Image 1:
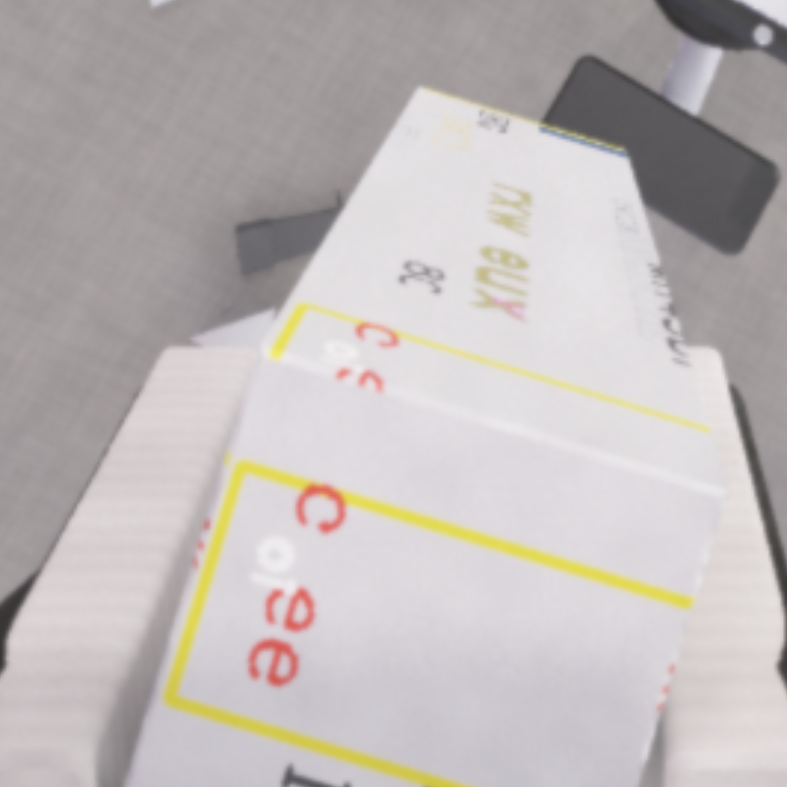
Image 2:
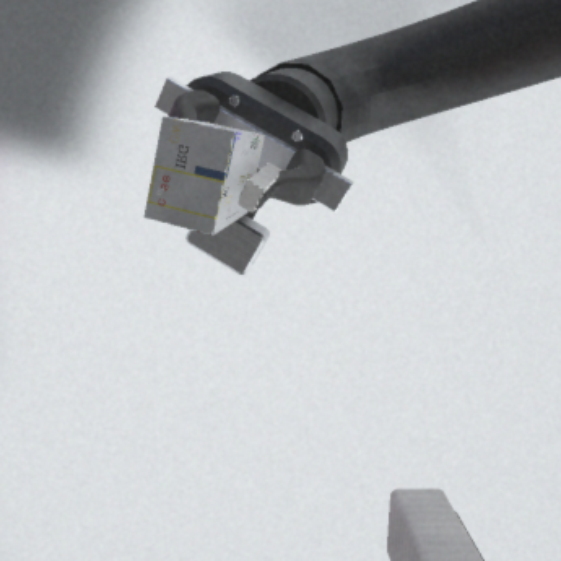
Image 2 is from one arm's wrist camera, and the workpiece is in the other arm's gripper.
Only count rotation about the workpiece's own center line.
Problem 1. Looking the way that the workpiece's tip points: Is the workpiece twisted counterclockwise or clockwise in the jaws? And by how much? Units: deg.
Clockwise, 17°
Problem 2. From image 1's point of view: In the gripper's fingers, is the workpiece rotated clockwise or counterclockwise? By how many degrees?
Clockwise, 17°
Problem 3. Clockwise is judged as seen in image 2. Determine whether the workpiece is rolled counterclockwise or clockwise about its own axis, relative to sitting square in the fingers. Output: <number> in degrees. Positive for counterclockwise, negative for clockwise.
+17
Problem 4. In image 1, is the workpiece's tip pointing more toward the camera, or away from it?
Away
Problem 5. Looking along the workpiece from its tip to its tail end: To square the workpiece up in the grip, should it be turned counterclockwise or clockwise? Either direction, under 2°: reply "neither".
Clockwise
